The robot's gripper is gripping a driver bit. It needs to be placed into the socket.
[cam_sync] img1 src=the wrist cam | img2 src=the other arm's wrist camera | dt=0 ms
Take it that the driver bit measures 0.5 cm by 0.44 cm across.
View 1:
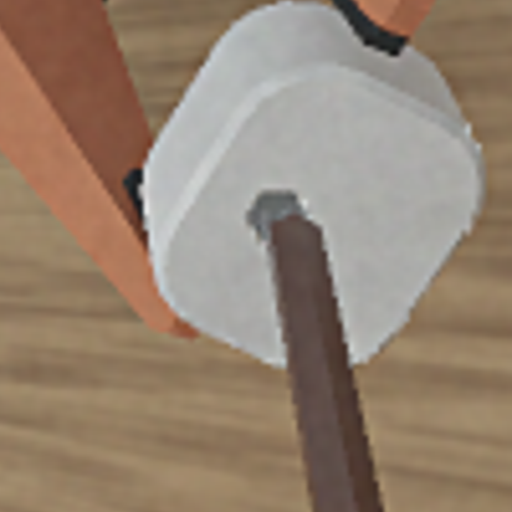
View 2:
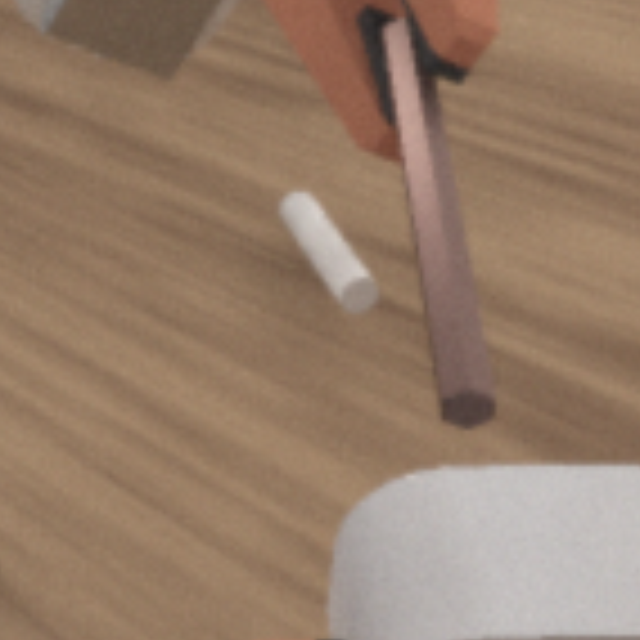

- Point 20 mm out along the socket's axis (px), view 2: [484, 349]
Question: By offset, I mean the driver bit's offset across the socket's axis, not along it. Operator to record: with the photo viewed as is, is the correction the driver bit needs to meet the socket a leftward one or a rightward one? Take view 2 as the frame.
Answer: Rightward
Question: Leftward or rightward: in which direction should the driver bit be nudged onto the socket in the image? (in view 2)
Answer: Rightward
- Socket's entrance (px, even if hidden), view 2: [531, 531]
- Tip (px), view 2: [469, 412]
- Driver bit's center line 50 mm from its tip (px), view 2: [407, 52]
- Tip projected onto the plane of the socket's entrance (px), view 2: [493, 514]
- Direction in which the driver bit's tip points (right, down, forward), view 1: [0.06, -0.38, 0.92]
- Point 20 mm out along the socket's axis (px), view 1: [310, 332]
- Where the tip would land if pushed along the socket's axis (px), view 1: [276, 179]
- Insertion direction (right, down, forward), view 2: [0.03, 0.57, -0.82]
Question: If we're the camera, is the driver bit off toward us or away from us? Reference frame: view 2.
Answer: toward us
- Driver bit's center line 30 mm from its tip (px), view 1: [335, 450]
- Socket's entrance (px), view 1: [278, 217]
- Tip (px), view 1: [293, 236]
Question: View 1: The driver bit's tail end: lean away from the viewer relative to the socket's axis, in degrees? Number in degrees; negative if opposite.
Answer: 1.3
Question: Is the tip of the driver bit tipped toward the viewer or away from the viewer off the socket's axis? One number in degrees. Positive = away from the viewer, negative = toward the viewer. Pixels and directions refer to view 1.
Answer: -1.3
